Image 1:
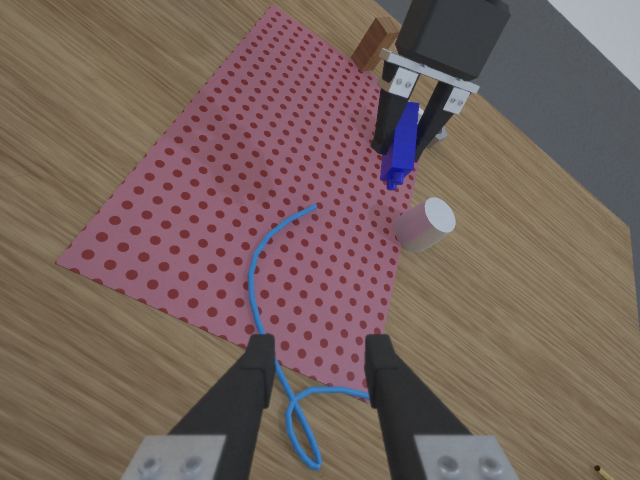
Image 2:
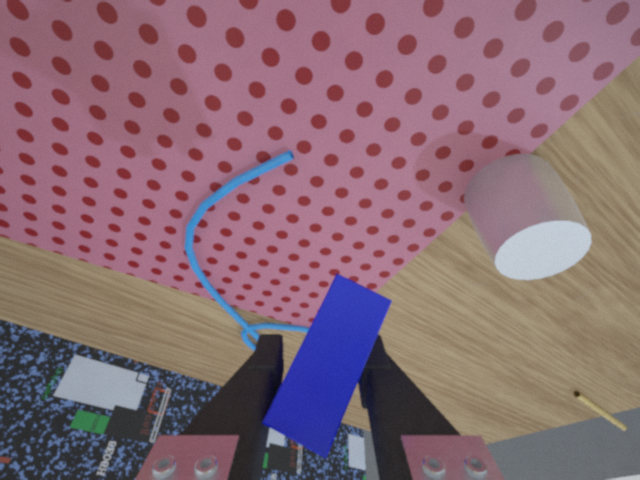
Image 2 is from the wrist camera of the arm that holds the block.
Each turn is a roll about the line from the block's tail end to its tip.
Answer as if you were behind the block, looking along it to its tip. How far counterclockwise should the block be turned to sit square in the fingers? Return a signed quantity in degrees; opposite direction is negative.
+26

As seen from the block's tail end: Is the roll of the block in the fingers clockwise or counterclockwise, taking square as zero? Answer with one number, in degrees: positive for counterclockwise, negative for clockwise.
-26

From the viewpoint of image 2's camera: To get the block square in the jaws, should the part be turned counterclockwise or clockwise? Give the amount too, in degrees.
counterclockwise, 26°

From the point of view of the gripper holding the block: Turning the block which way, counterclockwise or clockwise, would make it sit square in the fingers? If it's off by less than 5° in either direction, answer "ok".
counterclockwise
